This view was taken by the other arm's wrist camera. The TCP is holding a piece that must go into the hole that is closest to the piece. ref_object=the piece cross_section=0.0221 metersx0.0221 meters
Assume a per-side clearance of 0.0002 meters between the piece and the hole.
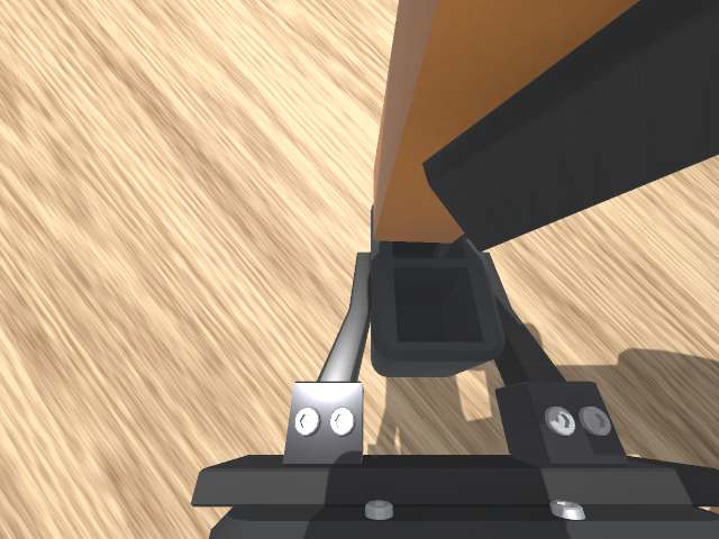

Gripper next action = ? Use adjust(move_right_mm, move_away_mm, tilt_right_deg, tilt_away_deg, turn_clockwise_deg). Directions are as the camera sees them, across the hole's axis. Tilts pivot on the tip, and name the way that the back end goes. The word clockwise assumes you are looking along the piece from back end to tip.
adjust(6.0, 2.3, -9, 16, 0)

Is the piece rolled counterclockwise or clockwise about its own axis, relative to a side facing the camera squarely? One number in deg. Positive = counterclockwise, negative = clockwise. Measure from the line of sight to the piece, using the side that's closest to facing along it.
26.8

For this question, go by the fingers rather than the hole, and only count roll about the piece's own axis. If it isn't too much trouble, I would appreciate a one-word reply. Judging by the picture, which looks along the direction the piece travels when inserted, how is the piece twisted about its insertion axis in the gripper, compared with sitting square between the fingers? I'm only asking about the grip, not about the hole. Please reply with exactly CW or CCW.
CCW

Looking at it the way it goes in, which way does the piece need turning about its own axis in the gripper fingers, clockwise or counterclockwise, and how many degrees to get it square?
2.1° clockwise
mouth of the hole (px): [425, 229]
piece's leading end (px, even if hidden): [411, 206]
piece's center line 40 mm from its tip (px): [480, 74]
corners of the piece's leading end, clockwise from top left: [377, 174], [442, 177], [446, 240], [377, 238]
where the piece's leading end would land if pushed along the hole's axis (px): [406, 230]
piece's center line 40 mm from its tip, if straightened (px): [449, 20]
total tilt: 18.0°
